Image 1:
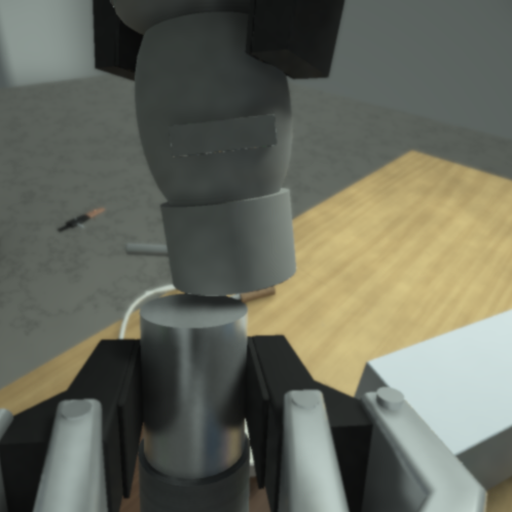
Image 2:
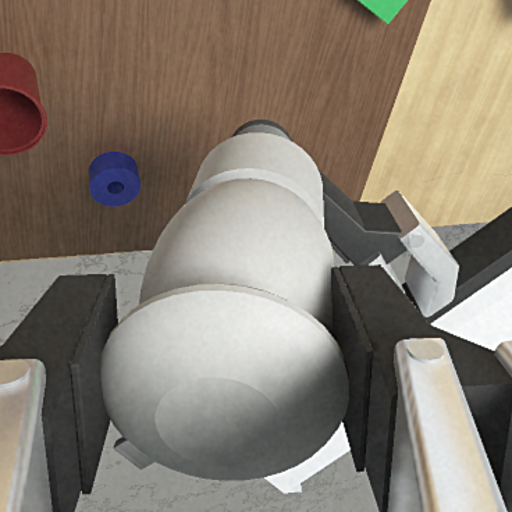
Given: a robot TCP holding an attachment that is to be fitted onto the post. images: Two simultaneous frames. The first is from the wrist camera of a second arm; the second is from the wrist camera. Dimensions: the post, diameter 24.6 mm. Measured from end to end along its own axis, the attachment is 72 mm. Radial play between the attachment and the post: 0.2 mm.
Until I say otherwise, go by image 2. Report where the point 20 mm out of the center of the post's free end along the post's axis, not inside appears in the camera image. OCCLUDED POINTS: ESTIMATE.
[267, 286]

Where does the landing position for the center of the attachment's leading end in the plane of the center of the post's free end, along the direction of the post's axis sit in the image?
[259, 185]

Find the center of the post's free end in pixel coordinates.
[265, 247]

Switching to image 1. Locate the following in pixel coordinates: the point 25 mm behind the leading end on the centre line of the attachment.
[222, 180]

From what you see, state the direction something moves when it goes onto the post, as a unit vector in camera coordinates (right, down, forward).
[-0.02, 0.98, 0.21]

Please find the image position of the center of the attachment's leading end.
[234, 275]

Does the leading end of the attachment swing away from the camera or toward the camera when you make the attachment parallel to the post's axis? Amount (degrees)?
1° toward

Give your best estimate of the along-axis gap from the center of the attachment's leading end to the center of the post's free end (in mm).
3.8

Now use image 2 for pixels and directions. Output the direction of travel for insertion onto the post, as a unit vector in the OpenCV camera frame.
[-0.08, -0.33, 0.94]

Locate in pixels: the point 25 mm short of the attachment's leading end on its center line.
[250, 243]

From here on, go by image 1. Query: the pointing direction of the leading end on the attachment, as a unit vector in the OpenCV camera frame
[0.11, 0.96, 0.24]

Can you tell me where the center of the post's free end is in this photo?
[194, 308]

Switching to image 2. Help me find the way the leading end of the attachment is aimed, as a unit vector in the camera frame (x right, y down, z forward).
[0.02, -0.42, 0.91]

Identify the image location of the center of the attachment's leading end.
[259, 190]

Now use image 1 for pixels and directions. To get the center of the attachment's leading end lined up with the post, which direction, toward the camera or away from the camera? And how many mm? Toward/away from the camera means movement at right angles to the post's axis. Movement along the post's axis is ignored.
16.0 mm toward

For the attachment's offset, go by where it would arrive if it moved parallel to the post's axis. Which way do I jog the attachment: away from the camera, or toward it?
toward

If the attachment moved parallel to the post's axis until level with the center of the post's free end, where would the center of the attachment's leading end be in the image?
[234, 288]
